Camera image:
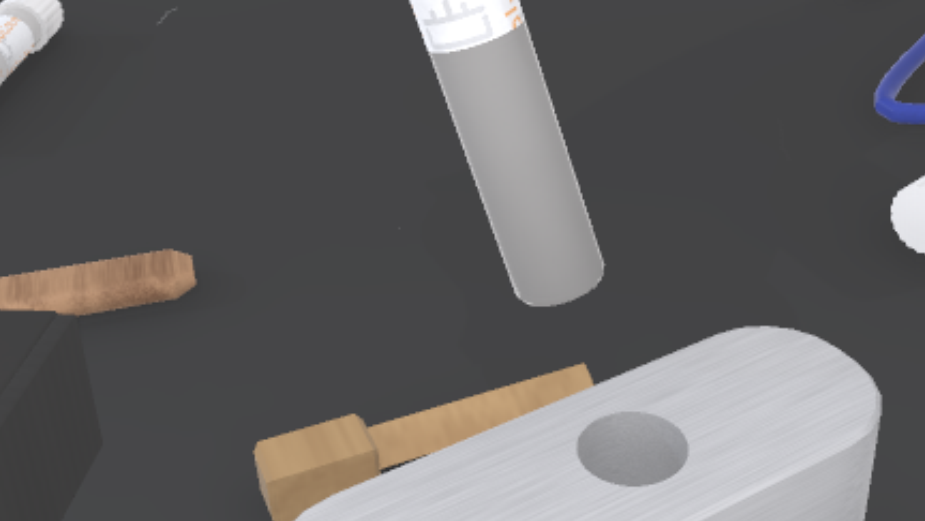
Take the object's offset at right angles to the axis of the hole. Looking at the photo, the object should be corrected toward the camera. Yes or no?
Yes
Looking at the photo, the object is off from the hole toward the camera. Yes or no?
No
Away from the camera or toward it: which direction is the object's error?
Away from the camera.
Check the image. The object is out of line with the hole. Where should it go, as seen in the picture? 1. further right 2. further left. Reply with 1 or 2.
1
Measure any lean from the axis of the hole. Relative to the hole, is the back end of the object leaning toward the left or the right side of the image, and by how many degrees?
Toward the left side, 16.5 degrees
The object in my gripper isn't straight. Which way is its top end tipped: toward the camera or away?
Away from the camera.
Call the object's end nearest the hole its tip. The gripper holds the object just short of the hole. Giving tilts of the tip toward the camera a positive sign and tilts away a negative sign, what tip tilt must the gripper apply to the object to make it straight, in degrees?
-7.2°
